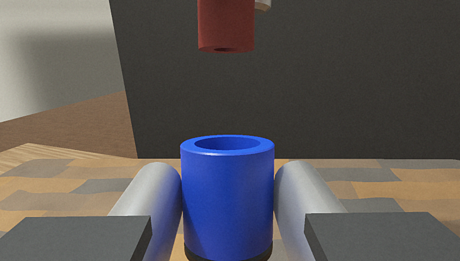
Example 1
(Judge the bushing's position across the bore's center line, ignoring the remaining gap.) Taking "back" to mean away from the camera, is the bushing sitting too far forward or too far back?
too far back

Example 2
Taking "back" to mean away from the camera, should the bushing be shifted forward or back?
forward

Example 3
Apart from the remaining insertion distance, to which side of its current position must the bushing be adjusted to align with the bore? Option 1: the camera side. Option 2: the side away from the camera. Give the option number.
1
